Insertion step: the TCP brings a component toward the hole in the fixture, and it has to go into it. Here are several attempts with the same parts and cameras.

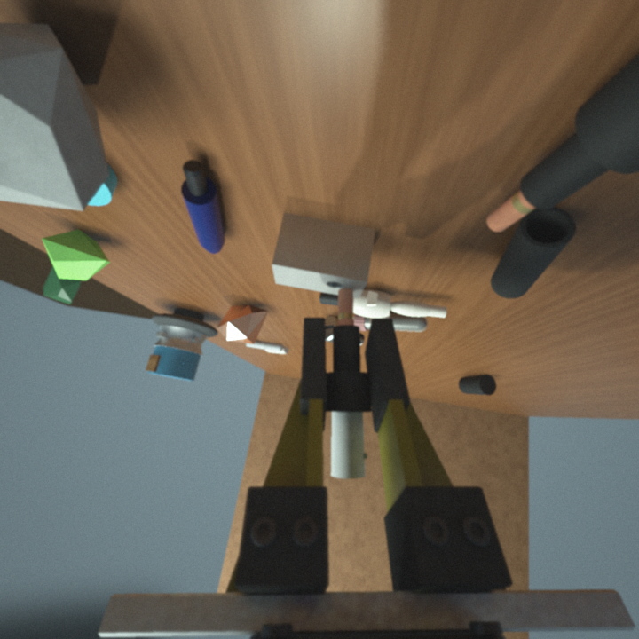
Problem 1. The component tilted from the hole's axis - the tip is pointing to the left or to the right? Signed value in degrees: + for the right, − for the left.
-9

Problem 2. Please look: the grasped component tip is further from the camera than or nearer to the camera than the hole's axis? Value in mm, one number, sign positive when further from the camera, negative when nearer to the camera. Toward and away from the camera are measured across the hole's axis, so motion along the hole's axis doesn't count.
2.5

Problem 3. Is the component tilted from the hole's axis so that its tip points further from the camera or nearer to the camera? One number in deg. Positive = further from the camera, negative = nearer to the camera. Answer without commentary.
0
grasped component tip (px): (345, 290)
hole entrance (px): (334, 285)

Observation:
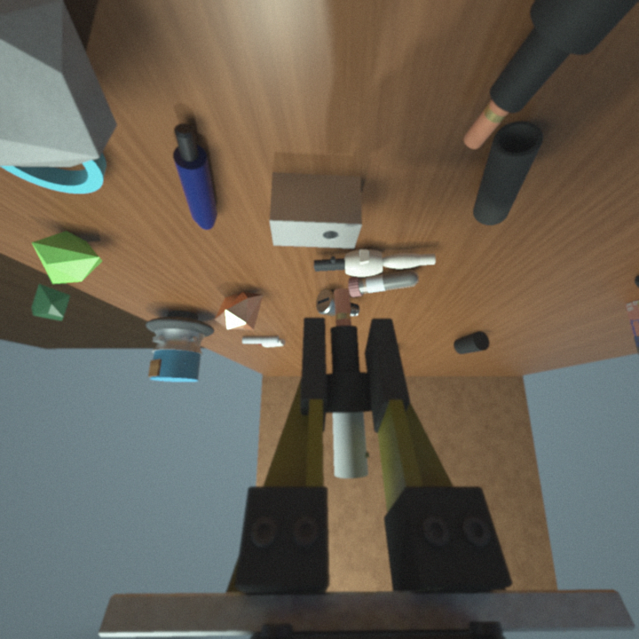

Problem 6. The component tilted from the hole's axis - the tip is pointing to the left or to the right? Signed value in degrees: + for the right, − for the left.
-2

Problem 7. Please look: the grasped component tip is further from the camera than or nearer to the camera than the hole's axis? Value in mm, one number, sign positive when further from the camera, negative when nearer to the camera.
1.8

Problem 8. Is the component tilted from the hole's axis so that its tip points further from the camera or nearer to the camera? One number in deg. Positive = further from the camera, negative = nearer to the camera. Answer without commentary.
-2
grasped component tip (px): (341, 290)
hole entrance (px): (330, 235)

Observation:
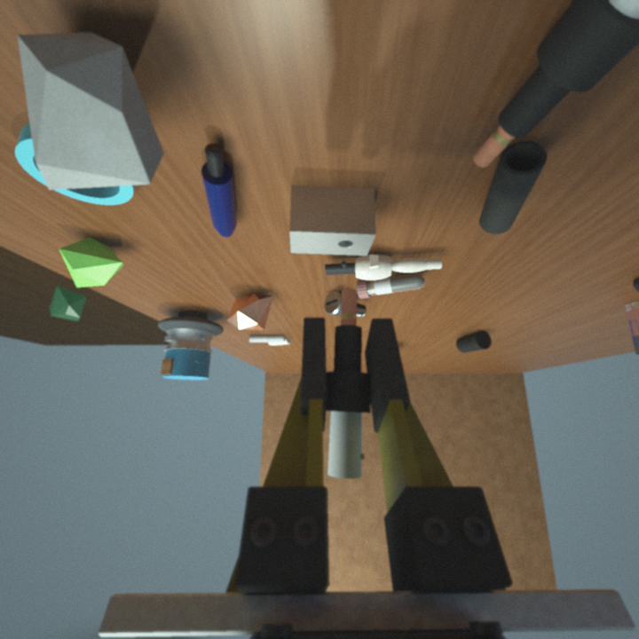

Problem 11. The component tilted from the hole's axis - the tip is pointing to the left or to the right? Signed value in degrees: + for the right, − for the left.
2

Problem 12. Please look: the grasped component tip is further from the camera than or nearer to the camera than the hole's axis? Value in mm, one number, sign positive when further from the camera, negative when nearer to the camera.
-5.9

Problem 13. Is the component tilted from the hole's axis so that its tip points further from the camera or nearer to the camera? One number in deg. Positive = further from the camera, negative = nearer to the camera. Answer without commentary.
0
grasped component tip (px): (349, 291)
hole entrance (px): (345, 244)

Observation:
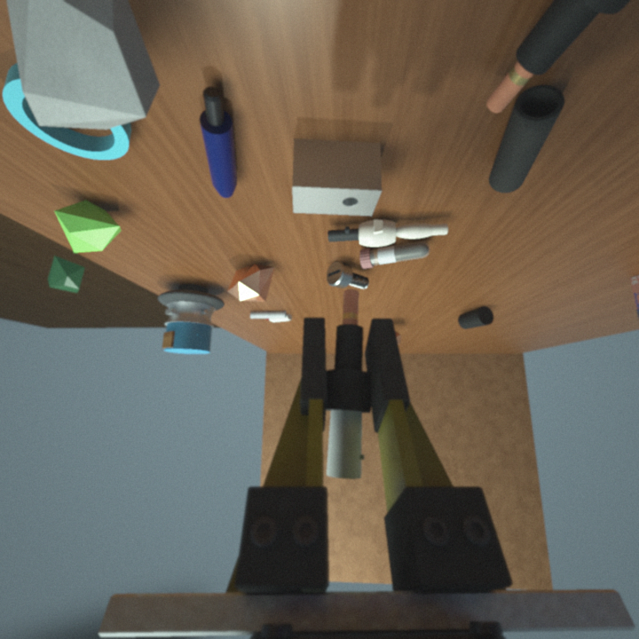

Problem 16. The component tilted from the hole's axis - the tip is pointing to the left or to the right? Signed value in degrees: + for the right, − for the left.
3

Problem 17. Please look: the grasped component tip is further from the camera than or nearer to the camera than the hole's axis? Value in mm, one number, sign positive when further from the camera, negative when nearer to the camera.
1.5

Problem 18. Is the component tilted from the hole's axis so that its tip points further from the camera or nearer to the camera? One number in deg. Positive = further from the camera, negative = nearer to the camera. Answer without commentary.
6
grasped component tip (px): (351, 291)
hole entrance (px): (350, 202)

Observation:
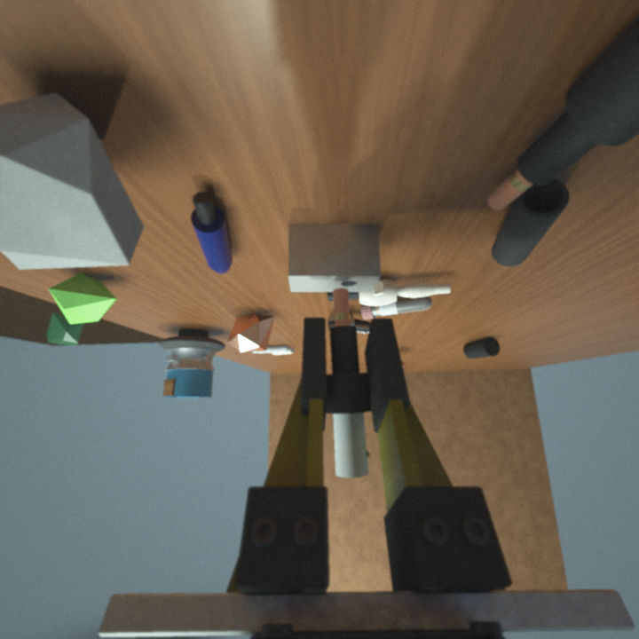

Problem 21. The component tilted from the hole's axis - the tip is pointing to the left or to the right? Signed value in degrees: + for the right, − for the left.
-2

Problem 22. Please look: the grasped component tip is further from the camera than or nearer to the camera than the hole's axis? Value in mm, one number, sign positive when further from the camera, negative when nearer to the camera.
-3.8

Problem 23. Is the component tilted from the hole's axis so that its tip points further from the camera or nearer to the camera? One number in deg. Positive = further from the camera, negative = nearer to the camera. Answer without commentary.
-2
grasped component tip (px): (340, 290)
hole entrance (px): (348, 283)

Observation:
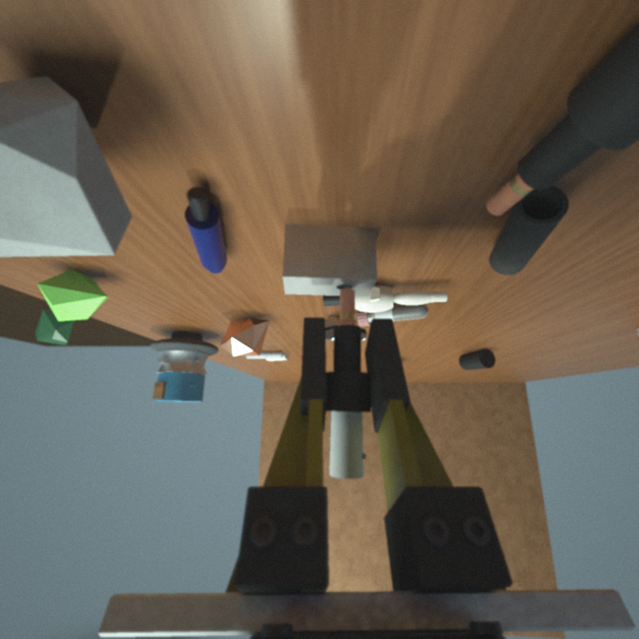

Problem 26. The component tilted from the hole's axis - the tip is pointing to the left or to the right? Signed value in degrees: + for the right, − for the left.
1

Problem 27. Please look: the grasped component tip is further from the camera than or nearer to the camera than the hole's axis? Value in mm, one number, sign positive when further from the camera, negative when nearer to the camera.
-0.4

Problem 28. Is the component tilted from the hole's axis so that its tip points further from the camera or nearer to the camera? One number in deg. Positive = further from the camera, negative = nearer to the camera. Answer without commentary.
0
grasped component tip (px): (347, 291)
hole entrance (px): (344, 287)

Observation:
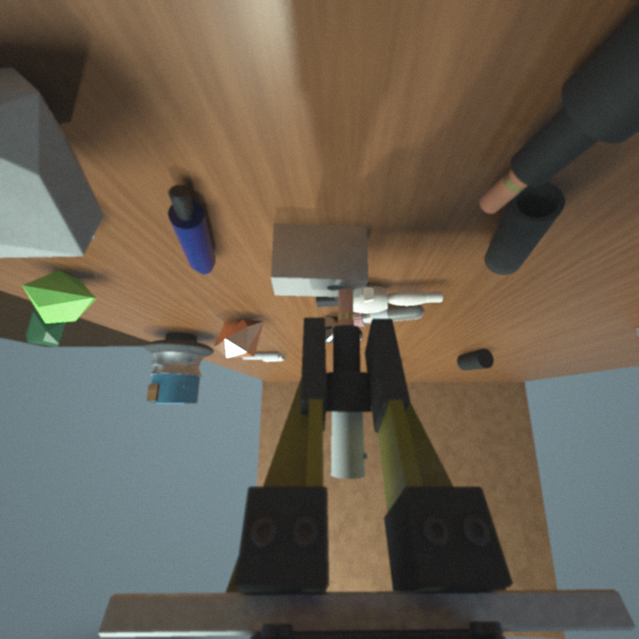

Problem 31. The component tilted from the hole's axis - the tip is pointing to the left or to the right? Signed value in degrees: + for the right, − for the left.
0

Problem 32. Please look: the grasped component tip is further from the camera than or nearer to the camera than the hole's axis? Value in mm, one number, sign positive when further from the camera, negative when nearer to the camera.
2.7

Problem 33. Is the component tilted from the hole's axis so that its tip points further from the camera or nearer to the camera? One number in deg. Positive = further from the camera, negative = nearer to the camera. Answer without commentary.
0
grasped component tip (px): (345, 290)
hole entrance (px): (335, 288)

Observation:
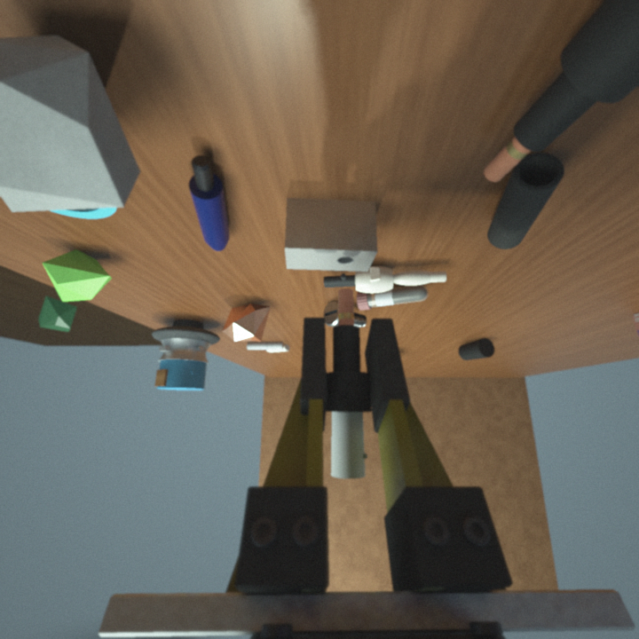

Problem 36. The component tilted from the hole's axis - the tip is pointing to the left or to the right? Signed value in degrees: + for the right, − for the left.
0

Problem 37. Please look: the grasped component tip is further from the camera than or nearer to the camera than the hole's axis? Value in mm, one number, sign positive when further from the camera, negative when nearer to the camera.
0.0

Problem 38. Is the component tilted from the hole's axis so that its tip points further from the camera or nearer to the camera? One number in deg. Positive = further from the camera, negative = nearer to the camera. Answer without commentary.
0
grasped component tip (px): (345, 290)
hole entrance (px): (345, 260)
